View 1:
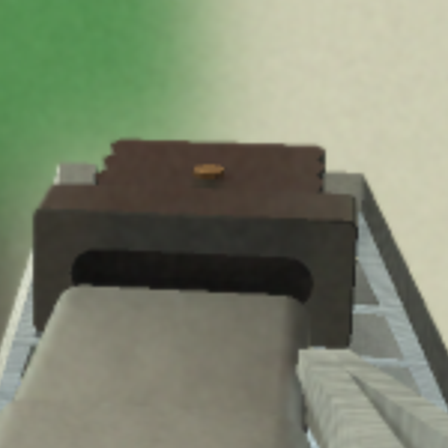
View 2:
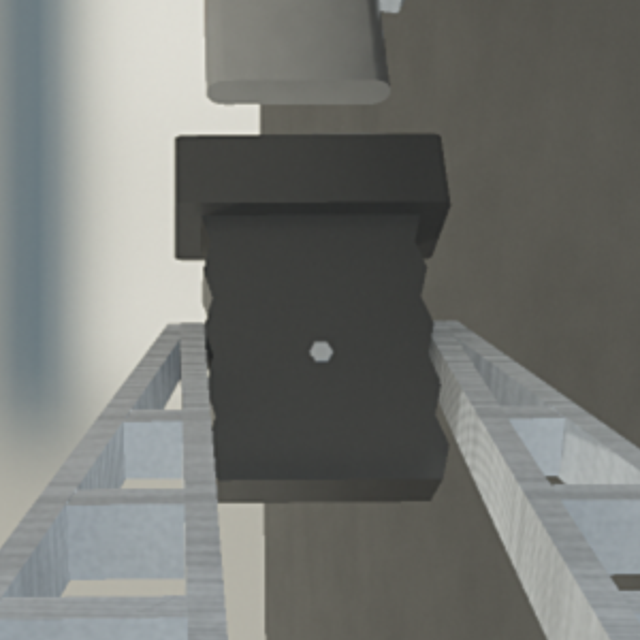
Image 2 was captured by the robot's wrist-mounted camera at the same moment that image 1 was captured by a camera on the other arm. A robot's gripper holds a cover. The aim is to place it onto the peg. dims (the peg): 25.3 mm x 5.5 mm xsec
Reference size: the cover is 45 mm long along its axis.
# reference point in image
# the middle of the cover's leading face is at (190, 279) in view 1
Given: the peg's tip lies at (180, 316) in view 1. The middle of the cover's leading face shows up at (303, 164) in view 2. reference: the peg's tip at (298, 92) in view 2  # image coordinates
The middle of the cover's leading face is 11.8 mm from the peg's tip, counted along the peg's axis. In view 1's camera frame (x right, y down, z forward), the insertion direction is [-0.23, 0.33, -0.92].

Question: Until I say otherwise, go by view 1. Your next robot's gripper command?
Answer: It's lined up and straight, so slide it straight on.
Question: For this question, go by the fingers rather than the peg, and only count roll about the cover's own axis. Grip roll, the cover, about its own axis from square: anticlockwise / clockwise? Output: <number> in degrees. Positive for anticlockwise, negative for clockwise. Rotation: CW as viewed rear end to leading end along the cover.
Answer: 0
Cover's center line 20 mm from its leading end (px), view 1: (203, 225)
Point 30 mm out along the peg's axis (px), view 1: (202, 229)
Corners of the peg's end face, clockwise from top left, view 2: (207, 80), (391, 79), (385, 104), (206, 105)
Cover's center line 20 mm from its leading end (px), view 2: (312, 298)
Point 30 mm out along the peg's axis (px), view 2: (311, 285)
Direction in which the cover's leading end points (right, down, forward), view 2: [-0.01, -0.87, 0.50]
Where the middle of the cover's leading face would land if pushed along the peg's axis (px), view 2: (298, 92)
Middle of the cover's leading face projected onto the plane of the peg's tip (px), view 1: (180, 316)
